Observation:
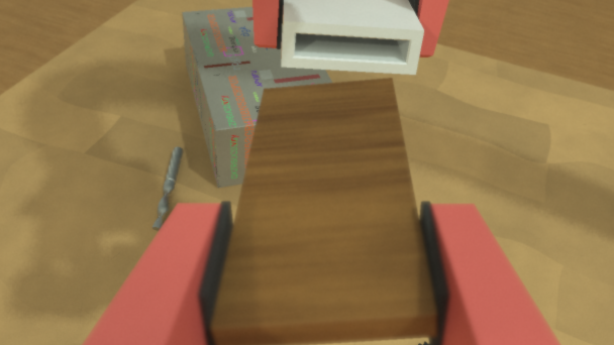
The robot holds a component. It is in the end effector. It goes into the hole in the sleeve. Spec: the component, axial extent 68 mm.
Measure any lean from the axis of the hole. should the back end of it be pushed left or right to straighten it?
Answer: right
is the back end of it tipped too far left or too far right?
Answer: left
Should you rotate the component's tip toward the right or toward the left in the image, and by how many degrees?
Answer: Toward the left, 4°
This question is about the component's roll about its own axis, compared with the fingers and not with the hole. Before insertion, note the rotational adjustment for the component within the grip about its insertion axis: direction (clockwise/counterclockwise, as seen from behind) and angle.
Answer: Clockwise, 6°
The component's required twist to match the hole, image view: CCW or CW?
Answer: CW
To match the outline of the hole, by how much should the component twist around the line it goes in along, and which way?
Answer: Clockwise, 11°.
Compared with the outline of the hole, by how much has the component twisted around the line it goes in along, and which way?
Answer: Anticlockwise, 11°.
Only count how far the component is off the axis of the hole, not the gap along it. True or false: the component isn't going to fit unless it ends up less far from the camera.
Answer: False
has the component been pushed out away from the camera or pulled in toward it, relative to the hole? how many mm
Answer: pulled in toward the camera, 4.4 mm
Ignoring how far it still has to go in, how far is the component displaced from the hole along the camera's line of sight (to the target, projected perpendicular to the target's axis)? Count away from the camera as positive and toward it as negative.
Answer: -4.4 mm
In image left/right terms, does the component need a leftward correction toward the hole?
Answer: No
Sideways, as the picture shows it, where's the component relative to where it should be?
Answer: Too far left
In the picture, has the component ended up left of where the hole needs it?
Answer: Yes
